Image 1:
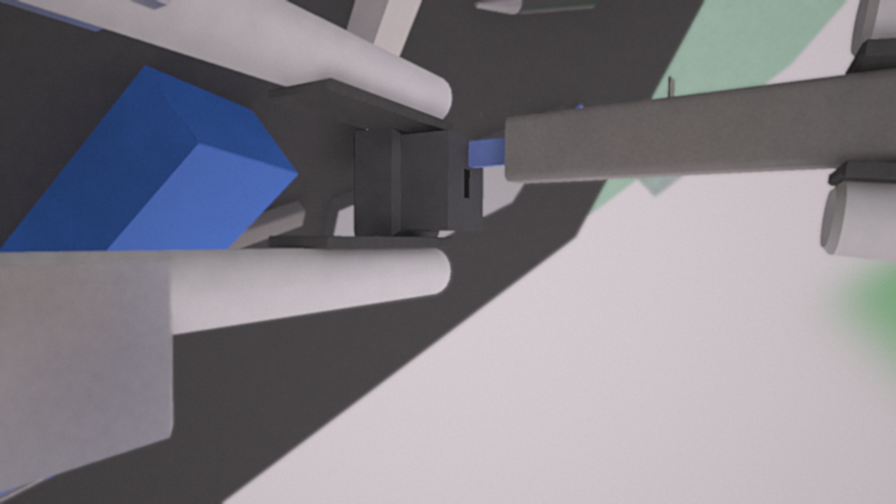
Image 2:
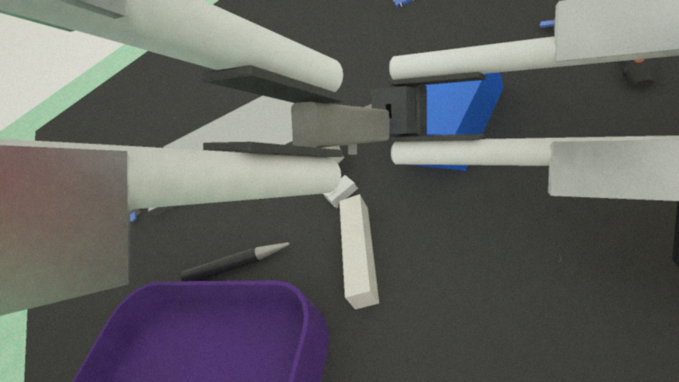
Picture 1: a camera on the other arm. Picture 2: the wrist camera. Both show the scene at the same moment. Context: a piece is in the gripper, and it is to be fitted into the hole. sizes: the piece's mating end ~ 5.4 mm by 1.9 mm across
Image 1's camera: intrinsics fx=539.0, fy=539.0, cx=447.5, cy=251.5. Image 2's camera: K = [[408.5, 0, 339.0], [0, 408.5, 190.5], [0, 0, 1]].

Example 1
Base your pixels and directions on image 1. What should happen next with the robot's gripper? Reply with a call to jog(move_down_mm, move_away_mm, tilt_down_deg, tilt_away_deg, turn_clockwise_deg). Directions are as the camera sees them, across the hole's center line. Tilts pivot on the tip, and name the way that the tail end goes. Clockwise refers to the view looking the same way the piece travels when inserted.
jog(6.1, -1.3, 0, 6, 0)
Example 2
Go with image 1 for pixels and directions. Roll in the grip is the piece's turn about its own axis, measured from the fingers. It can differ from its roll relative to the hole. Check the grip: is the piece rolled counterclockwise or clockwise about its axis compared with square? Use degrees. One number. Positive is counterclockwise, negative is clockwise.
1
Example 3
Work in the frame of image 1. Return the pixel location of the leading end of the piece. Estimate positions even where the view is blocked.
(470, 154)
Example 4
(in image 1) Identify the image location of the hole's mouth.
(466, 183)
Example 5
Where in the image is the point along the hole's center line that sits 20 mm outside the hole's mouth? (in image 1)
(556, 179)
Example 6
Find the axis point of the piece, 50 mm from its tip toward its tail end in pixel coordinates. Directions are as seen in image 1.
(730, 132)
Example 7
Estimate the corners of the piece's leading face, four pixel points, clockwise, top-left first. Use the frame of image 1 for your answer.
(468, 141), (473, 142), (473, 168), (468, 167)
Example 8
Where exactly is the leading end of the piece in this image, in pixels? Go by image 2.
(387, 125)
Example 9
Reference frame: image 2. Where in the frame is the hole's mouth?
(388, 111)
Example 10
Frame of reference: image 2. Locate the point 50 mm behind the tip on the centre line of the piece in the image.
(341, 125)
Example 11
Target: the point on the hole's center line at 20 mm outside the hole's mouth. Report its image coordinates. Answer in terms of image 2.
(368, 110)
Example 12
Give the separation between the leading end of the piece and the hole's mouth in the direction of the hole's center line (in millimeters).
1 mm
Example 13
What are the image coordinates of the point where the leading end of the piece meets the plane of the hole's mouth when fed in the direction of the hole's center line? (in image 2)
(388, 125)
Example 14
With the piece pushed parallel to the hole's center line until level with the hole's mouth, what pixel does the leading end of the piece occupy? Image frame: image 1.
(467, 155)
